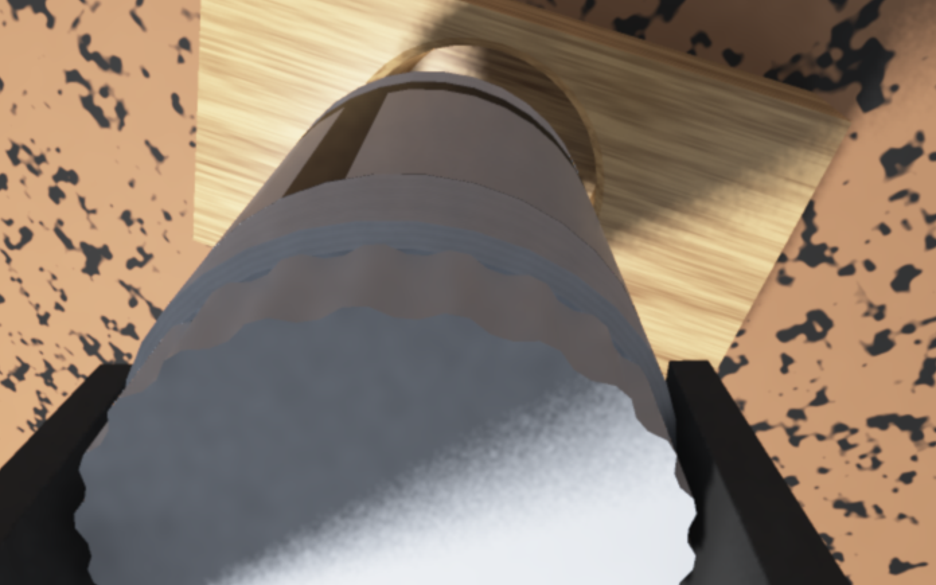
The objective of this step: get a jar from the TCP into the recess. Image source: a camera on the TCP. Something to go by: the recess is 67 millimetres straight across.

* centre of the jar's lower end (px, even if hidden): x=434, y=225
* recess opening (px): x=466, y=183
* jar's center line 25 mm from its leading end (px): x=428, y=277
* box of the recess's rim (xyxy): [345, 47, 595, 298]
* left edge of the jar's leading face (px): x=295, y=227
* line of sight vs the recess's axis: 21.3°
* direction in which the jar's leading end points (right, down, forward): [-0.01, -0.51, 0.86]
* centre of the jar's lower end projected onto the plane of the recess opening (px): x=466, y=183
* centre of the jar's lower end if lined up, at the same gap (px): x=434, y=226
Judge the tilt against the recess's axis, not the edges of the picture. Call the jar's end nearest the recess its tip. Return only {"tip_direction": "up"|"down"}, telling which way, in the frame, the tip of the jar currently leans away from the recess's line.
{"tip_direction": "up"}
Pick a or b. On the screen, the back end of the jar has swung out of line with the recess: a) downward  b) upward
a
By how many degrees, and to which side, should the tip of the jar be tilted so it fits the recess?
12.4° to the right
